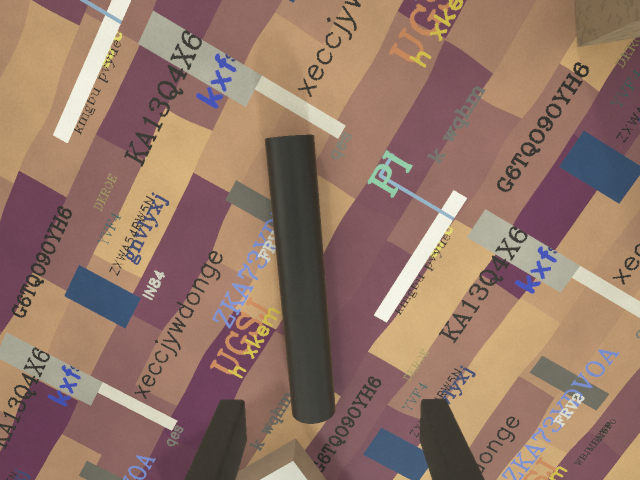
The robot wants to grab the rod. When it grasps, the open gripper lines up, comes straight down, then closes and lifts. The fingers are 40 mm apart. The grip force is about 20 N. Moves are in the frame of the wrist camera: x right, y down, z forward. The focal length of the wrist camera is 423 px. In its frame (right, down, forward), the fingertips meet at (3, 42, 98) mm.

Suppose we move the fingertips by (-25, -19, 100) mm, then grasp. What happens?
A finger hits the rod on the way in.

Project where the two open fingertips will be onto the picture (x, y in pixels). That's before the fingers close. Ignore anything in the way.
(229, 288) and (314, 287)
